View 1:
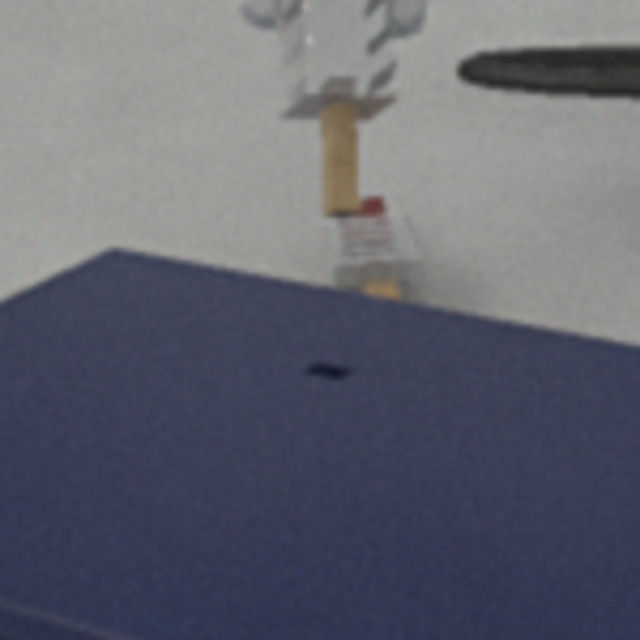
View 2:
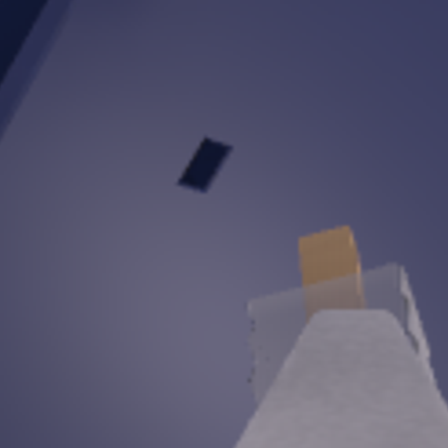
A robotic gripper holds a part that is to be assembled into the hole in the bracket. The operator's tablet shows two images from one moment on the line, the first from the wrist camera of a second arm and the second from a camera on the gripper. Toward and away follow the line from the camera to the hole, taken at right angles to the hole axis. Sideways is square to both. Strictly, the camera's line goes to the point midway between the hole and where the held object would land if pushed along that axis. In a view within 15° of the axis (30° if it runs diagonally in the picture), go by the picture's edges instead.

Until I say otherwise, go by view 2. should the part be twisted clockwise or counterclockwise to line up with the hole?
counterclockwise
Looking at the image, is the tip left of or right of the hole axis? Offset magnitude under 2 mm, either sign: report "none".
Right
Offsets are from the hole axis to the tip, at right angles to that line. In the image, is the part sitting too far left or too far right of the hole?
Right
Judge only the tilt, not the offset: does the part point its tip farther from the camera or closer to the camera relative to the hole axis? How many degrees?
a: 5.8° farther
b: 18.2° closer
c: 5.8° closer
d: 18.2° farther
d
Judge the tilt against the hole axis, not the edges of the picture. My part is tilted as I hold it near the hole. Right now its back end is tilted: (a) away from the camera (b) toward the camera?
b
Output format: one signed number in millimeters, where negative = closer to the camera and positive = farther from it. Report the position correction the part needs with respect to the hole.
1.0
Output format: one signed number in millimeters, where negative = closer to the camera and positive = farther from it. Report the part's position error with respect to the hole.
-1.0
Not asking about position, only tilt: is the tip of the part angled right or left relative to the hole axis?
Right
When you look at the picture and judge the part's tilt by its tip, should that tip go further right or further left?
The tip should go further left.
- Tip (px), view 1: [341, 214]
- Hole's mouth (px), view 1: [328, 370]
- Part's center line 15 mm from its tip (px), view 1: [337, 83]
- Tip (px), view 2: [327, 243]
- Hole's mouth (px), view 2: [205, 165]
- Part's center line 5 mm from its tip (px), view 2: [332, 277]
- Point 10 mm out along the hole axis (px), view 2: [255, 218]
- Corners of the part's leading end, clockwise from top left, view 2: [298, 237], [348, 224], [357, 249], [306, 262]
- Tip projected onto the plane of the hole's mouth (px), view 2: [222, 139]
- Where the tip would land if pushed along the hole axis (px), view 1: [351, 375]
